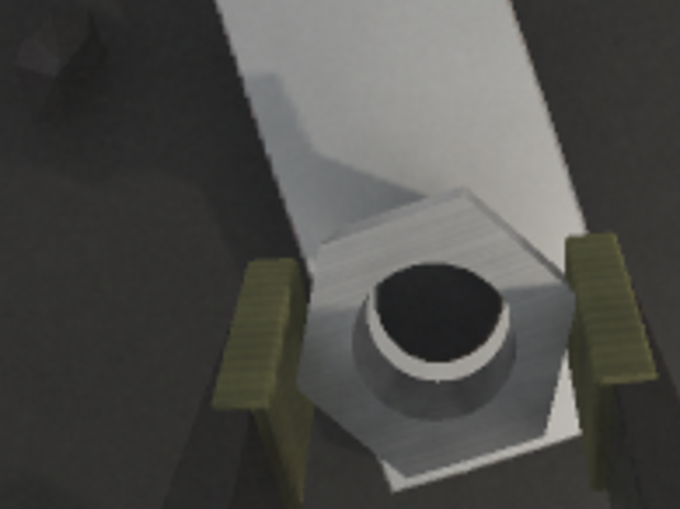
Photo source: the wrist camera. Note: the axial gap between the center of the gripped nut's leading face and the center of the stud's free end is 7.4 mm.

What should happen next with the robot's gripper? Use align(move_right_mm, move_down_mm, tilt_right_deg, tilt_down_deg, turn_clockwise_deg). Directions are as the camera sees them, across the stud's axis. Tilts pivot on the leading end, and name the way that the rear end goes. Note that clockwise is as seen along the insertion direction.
align(-0.1, 0.0, 0, 0, 0)
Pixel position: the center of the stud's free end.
(439, 301)
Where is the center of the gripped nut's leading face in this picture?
(438, 312)
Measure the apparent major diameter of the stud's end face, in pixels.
120
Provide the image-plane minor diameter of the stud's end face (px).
116
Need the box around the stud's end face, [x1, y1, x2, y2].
[379, 242, 499, 359]
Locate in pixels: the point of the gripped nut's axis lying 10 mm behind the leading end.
(436, 330)
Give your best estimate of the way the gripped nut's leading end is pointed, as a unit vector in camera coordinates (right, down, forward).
[0.05, -0.10, 0.99]
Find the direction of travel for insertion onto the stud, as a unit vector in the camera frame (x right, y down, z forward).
[0.05, -0.10, 0.99]
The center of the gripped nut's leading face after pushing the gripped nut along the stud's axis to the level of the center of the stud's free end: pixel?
(439, 301)
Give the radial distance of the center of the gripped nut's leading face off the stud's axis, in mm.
0.1
